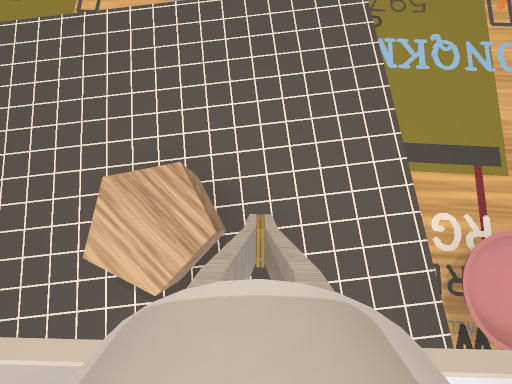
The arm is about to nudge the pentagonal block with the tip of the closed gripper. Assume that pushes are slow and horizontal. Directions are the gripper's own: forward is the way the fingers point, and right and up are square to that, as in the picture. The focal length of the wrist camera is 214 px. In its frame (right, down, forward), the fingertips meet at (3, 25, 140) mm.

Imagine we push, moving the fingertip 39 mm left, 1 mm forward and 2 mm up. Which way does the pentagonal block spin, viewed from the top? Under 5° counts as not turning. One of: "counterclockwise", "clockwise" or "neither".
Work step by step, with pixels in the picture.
The push goes from (260, 230) to (200, 226).
In the picture, it goes mostly left.
The center of mass is at (161, 223).
The push's line passes through the center of mass.
Pushing left, through the center of mass, slides it with almost no turn.
Answer: neither
